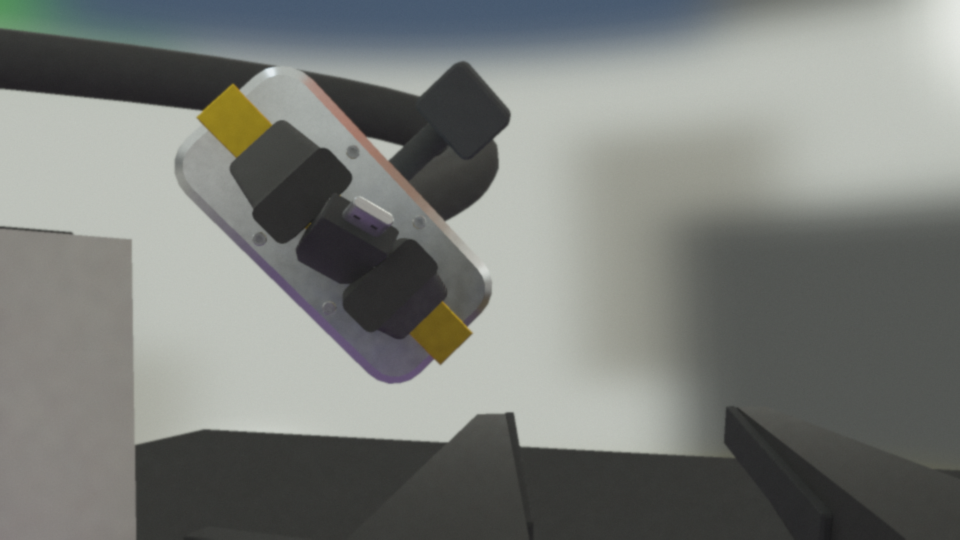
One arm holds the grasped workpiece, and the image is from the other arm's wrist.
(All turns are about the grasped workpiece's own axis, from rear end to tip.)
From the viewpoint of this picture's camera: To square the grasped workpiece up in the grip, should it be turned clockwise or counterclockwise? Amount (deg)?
17° clockwise
